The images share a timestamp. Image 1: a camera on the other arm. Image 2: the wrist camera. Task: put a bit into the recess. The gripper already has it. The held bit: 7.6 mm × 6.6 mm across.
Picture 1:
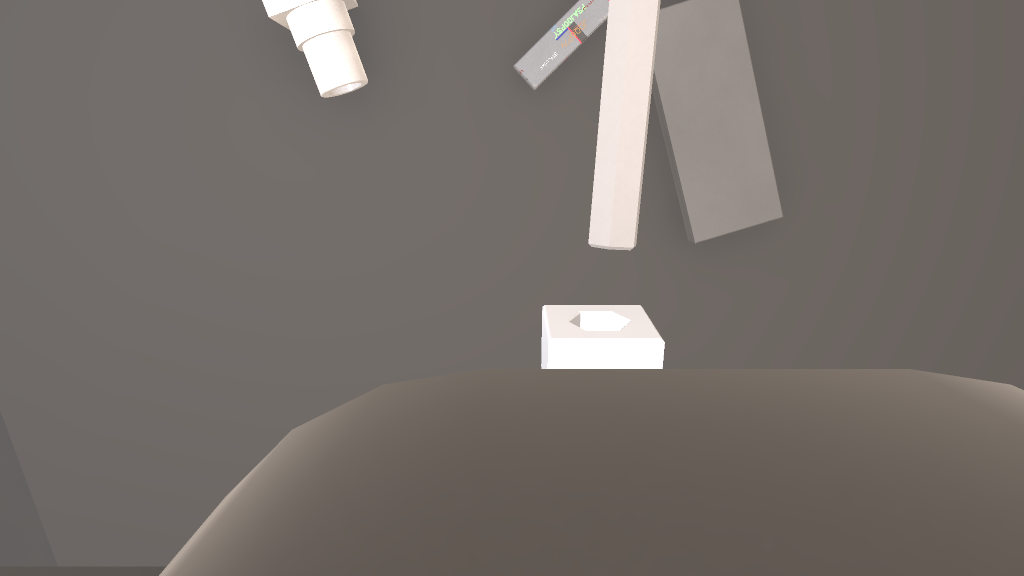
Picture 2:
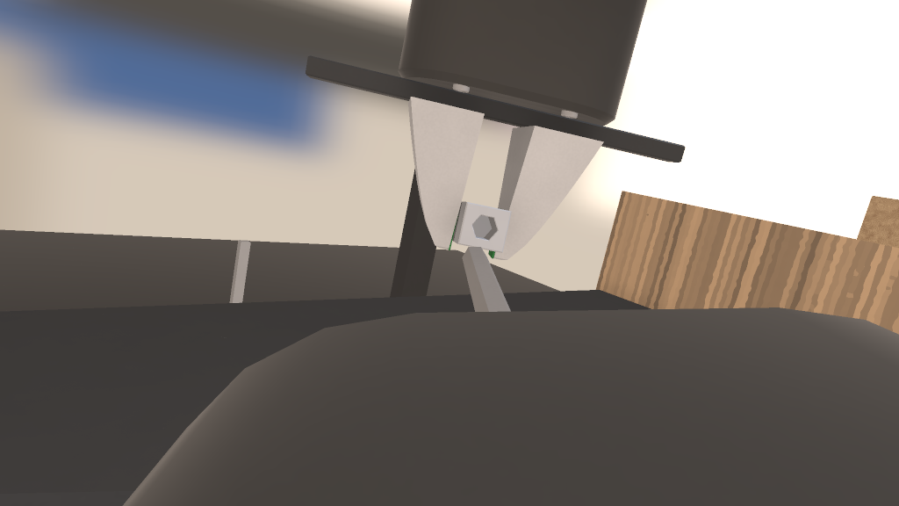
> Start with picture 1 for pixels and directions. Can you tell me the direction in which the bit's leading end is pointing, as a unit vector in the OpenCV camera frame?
[-0.06, 0.98, 0.17]

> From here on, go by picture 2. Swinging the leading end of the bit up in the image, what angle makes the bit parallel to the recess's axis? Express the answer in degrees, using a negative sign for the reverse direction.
-7

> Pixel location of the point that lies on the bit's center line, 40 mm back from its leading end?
[488, 298]

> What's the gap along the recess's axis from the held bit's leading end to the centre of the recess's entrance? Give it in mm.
8 mm

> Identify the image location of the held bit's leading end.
[474, 257]

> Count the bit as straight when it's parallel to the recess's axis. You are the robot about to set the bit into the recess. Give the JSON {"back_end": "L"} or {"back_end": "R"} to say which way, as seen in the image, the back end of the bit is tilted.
{"back_end": "L"}

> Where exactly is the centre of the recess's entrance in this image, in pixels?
[485, 227]

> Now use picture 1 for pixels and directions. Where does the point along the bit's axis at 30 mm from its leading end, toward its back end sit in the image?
[632, 33]

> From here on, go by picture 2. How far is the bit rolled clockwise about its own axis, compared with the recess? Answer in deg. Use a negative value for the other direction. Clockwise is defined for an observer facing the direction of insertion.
-13

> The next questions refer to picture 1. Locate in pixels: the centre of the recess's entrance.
[598, 320]

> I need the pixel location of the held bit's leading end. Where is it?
[612, 247]

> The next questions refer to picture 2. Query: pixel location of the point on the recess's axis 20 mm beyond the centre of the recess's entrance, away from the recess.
[498, 232]

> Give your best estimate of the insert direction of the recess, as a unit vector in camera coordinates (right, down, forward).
[-0.12, -0.11, 0.99]

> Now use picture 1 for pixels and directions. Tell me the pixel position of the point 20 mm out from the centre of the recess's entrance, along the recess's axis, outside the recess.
[606, 173]

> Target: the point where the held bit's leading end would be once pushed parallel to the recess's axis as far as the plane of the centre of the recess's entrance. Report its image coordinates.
[609, 298]

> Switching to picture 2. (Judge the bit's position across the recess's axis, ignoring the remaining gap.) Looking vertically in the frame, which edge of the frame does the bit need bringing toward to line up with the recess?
The top edge

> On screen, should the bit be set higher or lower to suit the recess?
higher

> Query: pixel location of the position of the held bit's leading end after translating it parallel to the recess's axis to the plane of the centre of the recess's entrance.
[470, 254]
